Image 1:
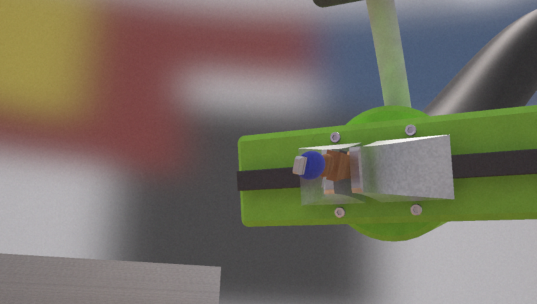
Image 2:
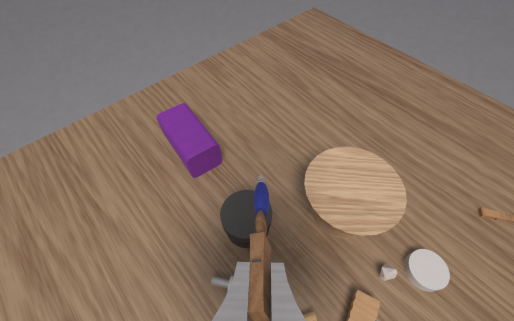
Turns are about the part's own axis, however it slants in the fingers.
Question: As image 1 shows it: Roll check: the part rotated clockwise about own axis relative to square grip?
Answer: yes
